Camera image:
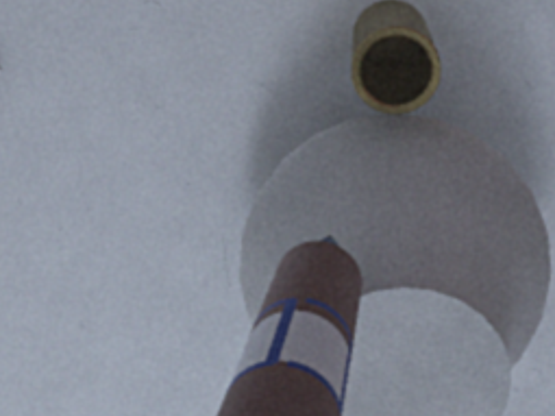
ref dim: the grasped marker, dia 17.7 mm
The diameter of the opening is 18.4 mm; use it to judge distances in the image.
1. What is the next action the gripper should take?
Swing the grasped marker's rear end 4° to the right and 4° further from the camera, pivoting on its leading end. Move the grasped marker 16.5 mm to the right and 30.4 mm nearer to the camera. Then push it straight in.
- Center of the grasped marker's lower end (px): (330, 239)
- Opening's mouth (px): (396, 71)
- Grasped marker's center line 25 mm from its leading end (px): (317, 284)
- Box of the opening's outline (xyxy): [360, 36, 431, 105]
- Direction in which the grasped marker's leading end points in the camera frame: [0.06, -0.25, 0.96]
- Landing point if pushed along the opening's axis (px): (334, 182)
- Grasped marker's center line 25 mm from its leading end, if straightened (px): (325, 293)
